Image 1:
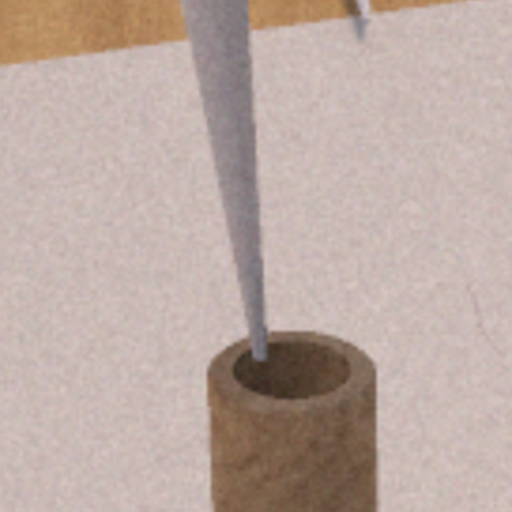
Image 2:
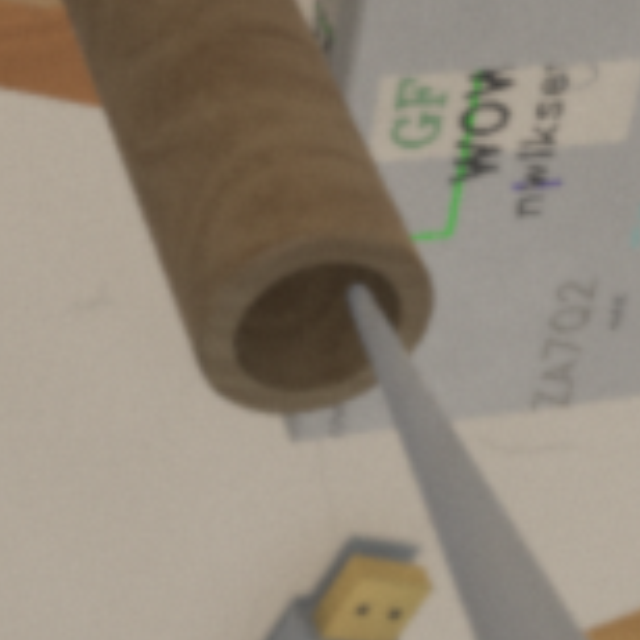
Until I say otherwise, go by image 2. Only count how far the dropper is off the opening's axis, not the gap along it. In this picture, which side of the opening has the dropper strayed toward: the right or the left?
It has strayed toward the right.

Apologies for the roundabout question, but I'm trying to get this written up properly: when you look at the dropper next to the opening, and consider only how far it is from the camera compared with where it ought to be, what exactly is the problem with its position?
It's too close to the camera

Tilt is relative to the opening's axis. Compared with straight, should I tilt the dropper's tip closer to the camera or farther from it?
Closer to the camera.
